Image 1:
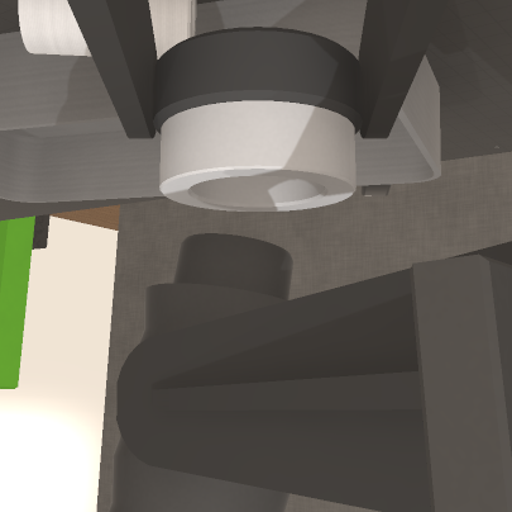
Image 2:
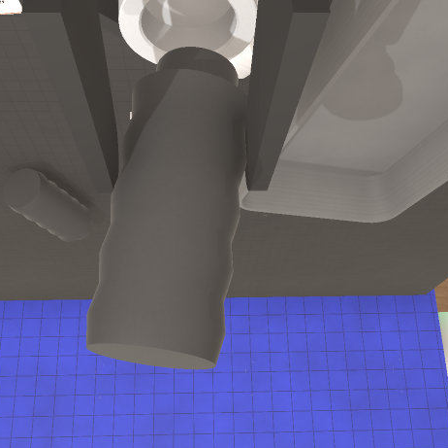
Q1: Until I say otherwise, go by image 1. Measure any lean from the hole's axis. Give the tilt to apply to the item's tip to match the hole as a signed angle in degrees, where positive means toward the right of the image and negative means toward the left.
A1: -8°
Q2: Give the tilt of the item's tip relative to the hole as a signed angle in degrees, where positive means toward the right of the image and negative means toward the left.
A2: +8°
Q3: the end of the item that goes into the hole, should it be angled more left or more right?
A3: left
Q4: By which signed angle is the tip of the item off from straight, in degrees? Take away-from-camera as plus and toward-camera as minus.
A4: +6°
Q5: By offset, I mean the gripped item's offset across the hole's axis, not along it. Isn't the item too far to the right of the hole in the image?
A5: No
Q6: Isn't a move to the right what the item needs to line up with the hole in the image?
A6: Yes
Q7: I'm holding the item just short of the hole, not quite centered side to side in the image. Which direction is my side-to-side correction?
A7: Rightward.
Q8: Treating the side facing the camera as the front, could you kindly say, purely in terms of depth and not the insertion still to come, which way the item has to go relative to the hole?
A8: Toward the front
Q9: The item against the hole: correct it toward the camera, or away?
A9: toward the camera
